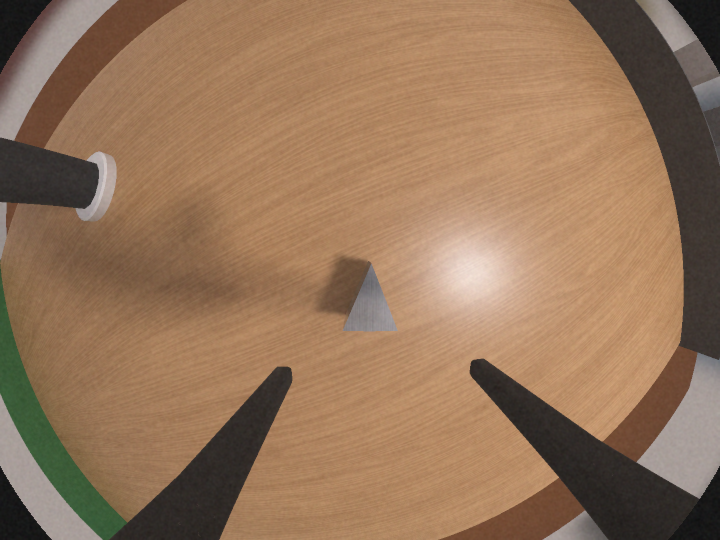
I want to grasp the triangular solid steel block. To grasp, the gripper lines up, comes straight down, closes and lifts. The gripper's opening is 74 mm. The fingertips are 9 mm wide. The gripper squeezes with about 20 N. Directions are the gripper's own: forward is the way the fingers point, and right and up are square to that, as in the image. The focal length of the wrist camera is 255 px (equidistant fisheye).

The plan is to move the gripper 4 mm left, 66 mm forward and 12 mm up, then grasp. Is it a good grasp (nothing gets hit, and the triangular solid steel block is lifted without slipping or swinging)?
No.

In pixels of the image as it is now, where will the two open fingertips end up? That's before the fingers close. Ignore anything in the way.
(308, 309) and (423, 307)

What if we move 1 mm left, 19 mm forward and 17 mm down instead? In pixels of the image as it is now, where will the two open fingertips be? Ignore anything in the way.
(303, 386) and (450, 381)

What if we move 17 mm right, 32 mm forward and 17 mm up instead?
(338, 315) and (477, 310)

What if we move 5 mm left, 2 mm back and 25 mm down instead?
(287, 423) and (453, 418)

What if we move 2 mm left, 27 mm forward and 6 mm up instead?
(300, 339) and (447, 335)

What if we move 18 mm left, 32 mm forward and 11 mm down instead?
(276, 364) and (413, 364)

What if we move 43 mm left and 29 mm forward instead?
(229, 344) and (365, 349)

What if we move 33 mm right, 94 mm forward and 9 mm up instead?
(365, 303) and (459, 300)

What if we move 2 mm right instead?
(297, 374) and (474, 366)
